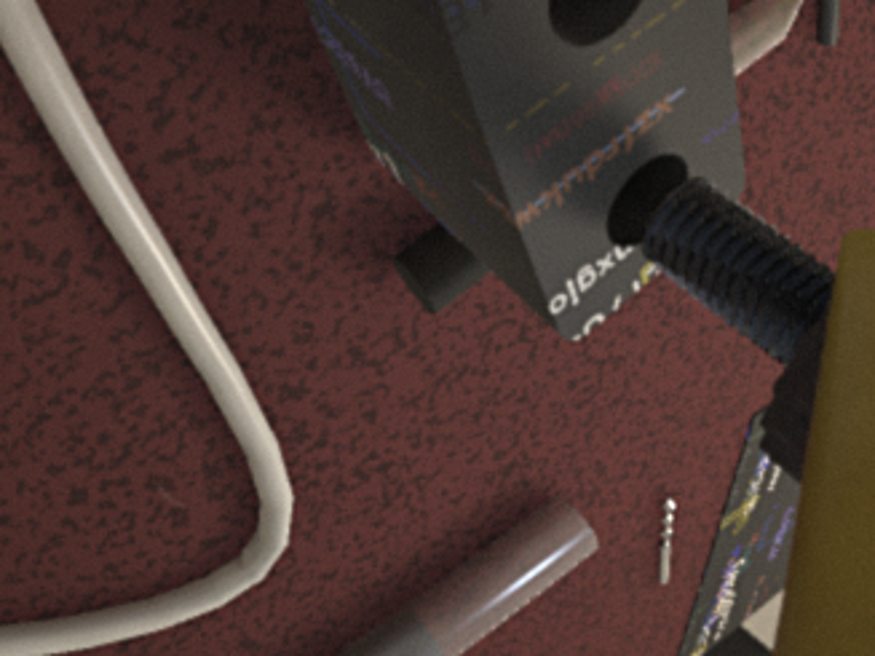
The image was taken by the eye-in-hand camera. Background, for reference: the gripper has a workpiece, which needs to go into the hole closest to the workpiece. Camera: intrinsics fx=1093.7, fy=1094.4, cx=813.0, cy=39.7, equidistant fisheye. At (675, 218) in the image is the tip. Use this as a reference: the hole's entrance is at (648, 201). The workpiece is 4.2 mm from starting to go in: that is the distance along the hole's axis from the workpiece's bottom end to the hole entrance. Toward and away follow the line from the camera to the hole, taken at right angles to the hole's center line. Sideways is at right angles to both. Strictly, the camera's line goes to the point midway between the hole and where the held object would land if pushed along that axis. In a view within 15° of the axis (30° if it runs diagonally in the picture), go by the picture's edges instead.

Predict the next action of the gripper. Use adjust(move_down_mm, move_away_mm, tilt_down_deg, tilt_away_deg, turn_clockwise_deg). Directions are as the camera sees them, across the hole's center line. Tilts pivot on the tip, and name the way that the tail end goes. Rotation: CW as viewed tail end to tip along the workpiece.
adjust(0.4, -0.2, 0, 0, 0)
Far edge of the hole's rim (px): (670, 218)
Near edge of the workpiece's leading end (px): (655, 202)
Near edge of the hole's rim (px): (624, 182)
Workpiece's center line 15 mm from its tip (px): (772, 291)
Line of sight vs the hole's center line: 59 degrees
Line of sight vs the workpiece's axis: 60 degrees
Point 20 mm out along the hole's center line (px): (775, 297)
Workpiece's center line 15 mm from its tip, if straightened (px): (772, 291)
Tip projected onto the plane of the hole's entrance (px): (650, 199)
